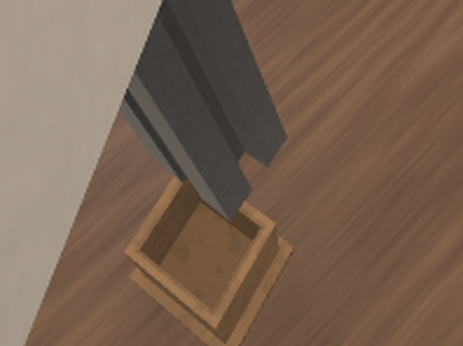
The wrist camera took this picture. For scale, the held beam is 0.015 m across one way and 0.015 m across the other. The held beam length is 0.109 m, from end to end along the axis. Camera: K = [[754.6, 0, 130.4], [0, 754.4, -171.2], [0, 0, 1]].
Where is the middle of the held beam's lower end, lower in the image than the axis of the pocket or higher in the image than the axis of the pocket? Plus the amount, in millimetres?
Higher, 7.5 mm

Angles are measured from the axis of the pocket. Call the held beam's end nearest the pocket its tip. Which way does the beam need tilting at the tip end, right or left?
Left

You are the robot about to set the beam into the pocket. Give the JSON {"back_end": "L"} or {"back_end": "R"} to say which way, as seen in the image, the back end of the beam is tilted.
{"back_end": "L"}

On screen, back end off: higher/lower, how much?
Higher, 6°

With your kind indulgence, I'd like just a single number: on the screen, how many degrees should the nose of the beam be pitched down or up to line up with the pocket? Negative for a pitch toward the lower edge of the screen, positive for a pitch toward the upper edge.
+6°

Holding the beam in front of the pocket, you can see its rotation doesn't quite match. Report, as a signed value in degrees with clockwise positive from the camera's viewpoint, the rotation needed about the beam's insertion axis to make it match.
-3 degrees

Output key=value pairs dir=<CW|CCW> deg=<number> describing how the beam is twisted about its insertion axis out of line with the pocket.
dir=CW deg=3

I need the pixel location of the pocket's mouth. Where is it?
(199, 237)

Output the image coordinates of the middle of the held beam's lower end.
(220, 150)

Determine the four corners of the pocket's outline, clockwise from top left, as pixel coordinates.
(188, 173), (260, 226), (211, 310), (138, 249)

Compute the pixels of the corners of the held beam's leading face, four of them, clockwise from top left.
(212, 87), (287, 137), (230, 221), (156, 162)

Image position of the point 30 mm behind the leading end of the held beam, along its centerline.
(167, 55)

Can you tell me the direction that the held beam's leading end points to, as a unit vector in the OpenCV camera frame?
[0.31, 0.69, 0.65]

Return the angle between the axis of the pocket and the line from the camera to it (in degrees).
13°

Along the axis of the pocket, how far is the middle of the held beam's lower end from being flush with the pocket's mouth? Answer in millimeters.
Hard to tell from nearly end-on: roughly 9 to 25 mm. A side view would help.

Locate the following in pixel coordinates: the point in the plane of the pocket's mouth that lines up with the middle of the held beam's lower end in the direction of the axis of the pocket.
(231, 189)

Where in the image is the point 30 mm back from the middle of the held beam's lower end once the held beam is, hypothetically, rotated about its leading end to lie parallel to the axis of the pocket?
(200, 75)
